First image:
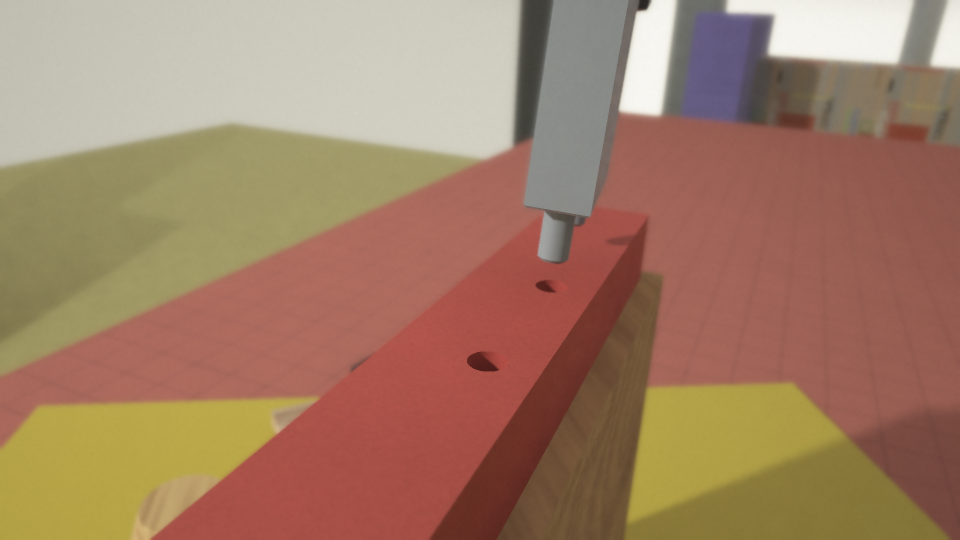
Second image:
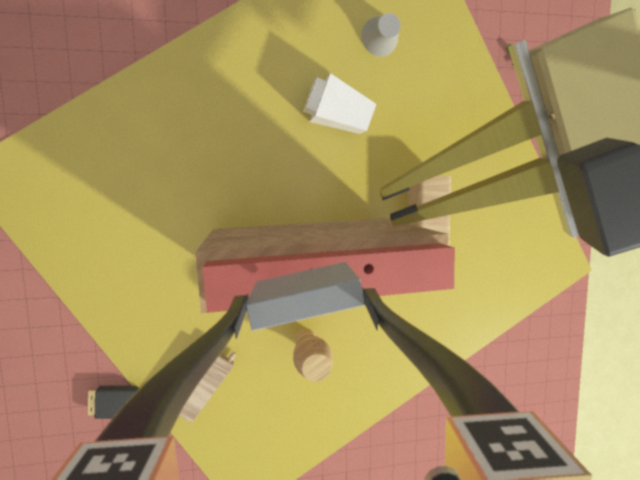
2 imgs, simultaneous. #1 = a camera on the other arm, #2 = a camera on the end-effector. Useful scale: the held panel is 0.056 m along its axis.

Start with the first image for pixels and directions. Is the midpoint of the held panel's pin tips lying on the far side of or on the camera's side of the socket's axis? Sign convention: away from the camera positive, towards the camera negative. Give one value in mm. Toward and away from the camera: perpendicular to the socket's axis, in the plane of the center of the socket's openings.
21
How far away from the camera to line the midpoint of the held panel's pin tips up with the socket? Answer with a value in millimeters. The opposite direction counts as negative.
-21
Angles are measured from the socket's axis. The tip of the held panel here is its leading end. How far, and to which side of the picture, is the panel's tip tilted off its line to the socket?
4° to the left
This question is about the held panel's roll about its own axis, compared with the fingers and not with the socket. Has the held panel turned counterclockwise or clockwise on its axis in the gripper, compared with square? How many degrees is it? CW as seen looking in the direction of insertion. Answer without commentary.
9° counterclockwise
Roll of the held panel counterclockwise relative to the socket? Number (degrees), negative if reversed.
9
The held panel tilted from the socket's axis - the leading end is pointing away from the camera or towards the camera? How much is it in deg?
5° towards
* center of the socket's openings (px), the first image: x=523, y=319
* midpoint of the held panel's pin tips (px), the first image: x=563, y=240
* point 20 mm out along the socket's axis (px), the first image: x=530, y=206
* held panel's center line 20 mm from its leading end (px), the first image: x=580, y=136
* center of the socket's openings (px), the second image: x=340, y=271
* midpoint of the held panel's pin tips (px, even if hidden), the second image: x=303, y=278
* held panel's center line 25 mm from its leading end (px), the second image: x=304, y=288
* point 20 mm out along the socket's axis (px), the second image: x=349, y=279
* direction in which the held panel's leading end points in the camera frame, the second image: [-0.06, -0.09, 0.99]
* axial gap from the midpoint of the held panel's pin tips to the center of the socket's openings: 7 mm
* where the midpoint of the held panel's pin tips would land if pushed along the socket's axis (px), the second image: x=301, y=274
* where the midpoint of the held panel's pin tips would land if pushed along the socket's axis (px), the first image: x=560, y=275
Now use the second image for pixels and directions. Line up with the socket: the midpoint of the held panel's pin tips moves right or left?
right
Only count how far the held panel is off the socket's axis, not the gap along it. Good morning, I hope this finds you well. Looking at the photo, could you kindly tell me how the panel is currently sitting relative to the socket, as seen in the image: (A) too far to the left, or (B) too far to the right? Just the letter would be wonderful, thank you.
A
